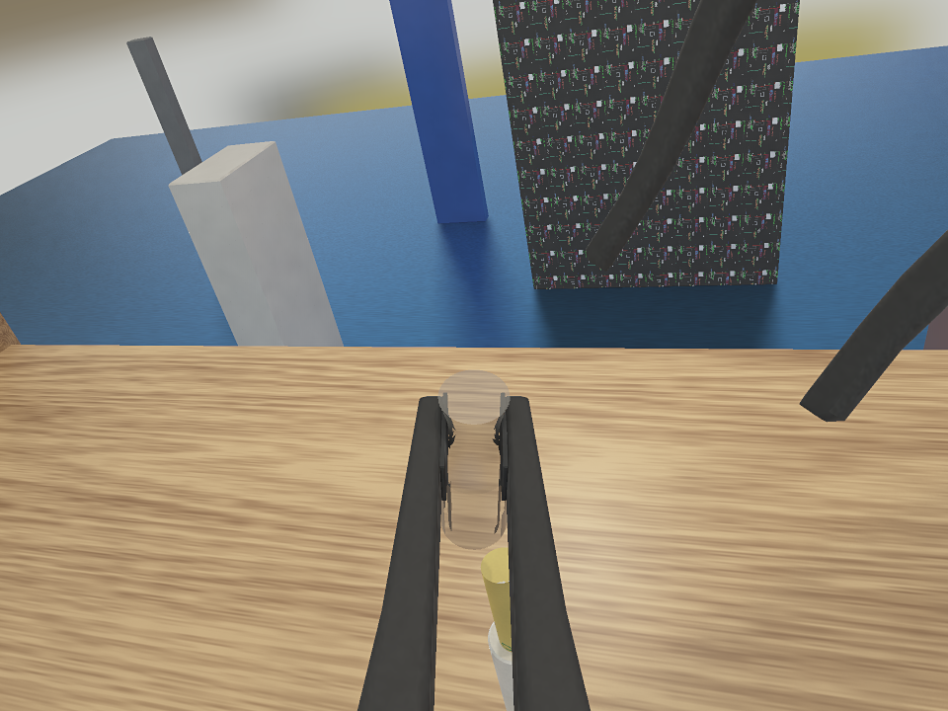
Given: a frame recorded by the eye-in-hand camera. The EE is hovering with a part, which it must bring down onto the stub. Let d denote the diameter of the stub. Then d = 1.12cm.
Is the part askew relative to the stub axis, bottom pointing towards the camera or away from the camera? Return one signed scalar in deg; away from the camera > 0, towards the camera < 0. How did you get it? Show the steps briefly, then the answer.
Bottom at (473, 520)
30 mm back along its center line: (473, 444)
If it were straight, that would be at (449, 423)
The difference has a component of 21.3 px towards the camera
At about 3.06 px/mm, that's 21.3 / 3.06 = 7.0 mm
Its rear end leans asin(7.0 / 30) = 13° that way, so its bottom points away from the camera
Answer: 13

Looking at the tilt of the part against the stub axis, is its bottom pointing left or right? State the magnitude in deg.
Left, 8 degrees

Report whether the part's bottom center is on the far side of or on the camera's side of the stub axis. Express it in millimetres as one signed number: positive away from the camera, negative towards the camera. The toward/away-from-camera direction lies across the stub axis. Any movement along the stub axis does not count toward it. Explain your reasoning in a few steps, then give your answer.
Bottom at (473, 520), stub at (502, 564)
Gap along the axis ≈ 19.4 mm
Pushed straight on, it lands at (487, 573)
Its miss has a component of 4.2 px towards the camera
Scale that way ≈ 3.19 px/mm
Offset = 4.2 / 3.19 = 1.3 mm
Answer: -1.3

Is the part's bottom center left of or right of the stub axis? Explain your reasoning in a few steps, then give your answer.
Bottom at (473, 520), stub at (502, 564)
Gap along the axis ≈ 19.4 mm
Pushed straight on, it lands at (487, 573)
Its miss has a component of 16.6 px left
Scale that way ≈ 3.96 px/mm
Offset = 16.6 / 3.96 = 4.2 mm
Answer: Left

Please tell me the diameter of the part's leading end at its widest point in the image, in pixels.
66 px

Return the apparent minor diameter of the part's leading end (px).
58 px

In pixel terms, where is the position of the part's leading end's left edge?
(441, 526)

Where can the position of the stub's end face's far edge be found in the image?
(498, 548)

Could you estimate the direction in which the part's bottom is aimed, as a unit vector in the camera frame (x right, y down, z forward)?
[0.00, 0.69, 0.72]
